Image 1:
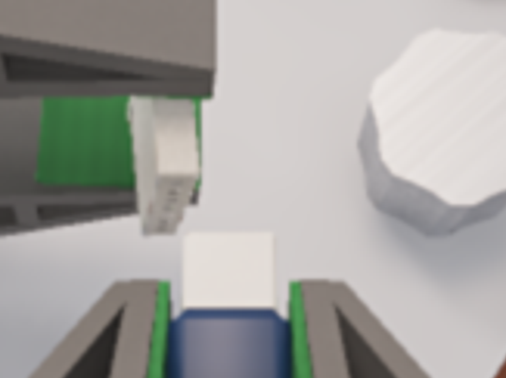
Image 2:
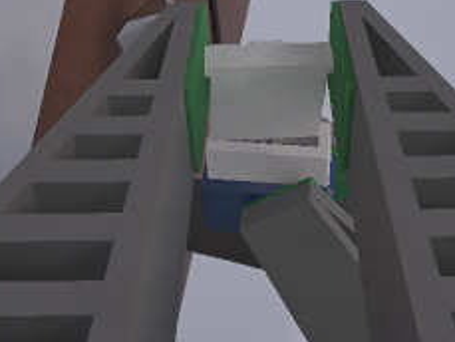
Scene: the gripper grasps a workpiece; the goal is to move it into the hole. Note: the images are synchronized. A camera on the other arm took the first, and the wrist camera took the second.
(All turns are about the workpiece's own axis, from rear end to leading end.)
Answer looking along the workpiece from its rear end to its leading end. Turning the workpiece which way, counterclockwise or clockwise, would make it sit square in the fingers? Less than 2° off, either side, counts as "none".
Clockwise
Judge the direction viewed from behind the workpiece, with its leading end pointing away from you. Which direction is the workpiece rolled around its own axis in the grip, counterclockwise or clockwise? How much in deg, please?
5° counterclockwise
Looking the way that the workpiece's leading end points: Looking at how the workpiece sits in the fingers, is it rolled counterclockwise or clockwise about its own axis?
Counterclockwise
